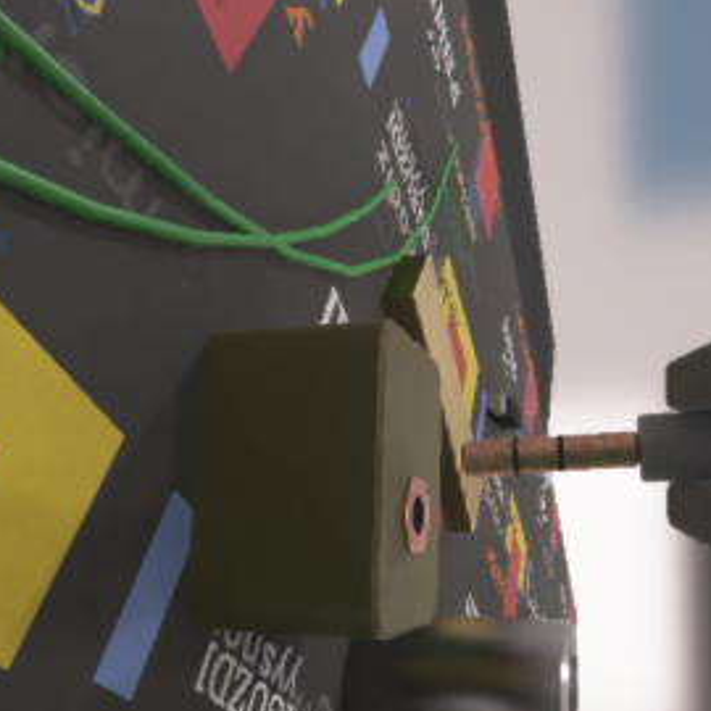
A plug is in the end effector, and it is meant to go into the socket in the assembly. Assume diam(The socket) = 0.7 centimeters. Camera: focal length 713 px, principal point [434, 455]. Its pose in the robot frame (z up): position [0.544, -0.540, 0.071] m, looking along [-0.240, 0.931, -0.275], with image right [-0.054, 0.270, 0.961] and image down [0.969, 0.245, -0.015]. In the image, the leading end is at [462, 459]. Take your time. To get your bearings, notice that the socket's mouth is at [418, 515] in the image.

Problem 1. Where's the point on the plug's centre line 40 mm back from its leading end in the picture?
[702, 445]
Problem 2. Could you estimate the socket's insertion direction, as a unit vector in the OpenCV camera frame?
[-0.96, 0.01, 0.28]
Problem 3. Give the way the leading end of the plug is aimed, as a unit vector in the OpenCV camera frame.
[-0.98, 0.06, 0.19]
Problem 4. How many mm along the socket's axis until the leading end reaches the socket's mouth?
7 mm
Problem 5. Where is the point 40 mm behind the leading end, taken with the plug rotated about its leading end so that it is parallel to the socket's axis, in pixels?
[706, 456]
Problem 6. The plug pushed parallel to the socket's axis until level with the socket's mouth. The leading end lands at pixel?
[422, 460]
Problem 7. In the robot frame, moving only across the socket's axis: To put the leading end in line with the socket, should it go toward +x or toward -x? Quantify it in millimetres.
+x, 10 mm
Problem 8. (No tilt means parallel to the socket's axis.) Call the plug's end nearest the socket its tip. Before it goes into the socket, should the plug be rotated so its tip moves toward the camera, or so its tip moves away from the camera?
It should be rotated so its tip moves away from the camera.
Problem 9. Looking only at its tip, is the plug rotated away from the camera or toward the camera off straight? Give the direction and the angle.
Toward the camera, 5°
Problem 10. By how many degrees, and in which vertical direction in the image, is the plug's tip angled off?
3° down
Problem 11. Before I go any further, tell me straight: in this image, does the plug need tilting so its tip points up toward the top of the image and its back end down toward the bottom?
Yes
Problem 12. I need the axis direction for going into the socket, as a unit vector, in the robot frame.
[0.00, 0.00, -1.00]
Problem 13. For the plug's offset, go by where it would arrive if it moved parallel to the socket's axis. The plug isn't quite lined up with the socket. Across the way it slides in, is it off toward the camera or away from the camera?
away
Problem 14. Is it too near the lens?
No
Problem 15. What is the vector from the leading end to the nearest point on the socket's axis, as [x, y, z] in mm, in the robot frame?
[10.0, -0.6, 0.0]
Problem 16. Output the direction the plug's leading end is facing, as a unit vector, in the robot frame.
[0.06, -0.07, -1.00]
